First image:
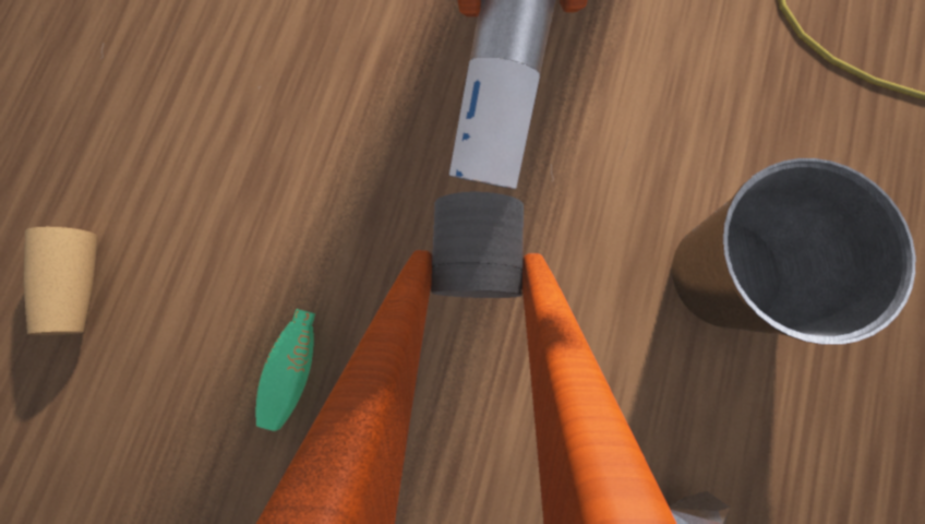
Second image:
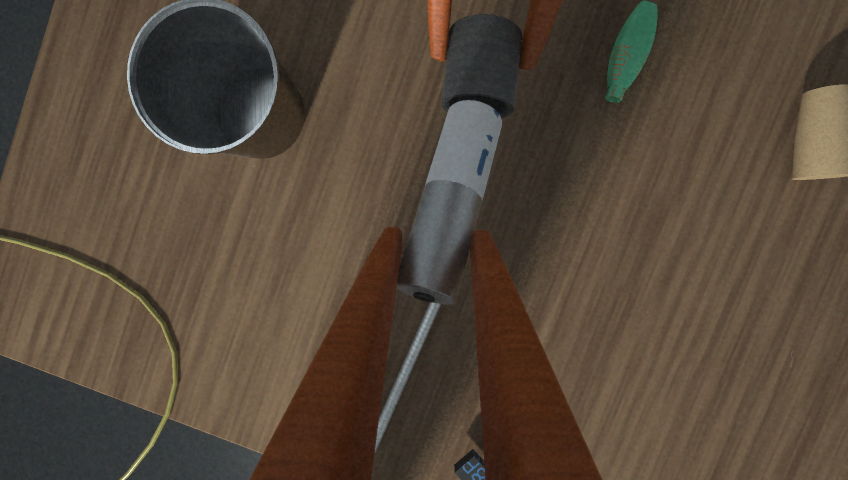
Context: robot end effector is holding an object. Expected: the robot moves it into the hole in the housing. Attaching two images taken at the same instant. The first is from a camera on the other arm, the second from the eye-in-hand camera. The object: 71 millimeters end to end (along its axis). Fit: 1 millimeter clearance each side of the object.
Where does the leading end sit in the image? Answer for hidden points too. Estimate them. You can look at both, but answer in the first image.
[482, 182]
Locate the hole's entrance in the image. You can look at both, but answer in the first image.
[479, 205]
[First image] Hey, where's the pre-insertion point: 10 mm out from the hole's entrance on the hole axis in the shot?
[480, 175]
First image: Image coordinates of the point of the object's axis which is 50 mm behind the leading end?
[516, 7]
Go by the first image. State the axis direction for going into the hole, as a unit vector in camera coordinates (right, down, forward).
[-0.03, 0.99, -0.13]
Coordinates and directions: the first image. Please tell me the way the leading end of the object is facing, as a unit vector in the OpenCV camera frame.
[-0.19, 0.96, 0.19]
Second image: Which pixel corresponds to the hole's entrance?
[477, 108]
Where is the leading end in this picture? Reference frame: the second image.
[474, 118]
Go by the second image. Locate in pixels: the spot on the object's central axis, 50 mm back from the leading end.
[440, 239]
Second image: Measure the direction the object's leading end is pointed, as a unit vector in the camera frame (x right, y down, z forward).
[0.27, -0.92, 0.30]
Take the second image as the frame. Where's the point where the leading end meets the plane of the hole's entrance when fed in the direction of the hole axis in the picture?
[476, 103]
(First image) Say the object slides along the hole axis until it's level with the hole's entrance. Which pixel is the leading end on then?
[481, 201]
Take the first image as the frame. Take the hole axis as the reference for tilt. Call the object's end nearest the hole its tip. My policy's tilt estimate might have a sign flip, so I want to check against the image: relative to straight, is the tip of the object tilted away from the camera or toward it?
The tip is tilted away from the camera.
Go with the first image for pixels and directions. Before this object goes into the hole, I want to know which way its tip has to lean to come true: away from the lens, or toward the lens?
Toward the lens
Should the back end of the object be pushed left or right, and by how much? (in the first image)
Left, 9°
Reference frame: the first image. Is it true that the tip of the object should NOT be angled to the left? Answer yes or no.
yes
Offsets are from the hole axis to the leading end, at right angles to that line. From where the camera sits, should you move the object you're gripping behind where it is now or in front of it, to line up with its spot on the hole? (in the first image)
Behind
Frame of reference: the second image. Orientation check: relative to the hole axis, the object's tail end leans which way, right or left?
left
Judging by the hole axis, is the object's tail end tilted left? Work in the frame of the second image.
yes
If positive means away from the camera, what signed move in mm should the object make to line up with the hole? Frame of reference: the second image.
+4.9 mm
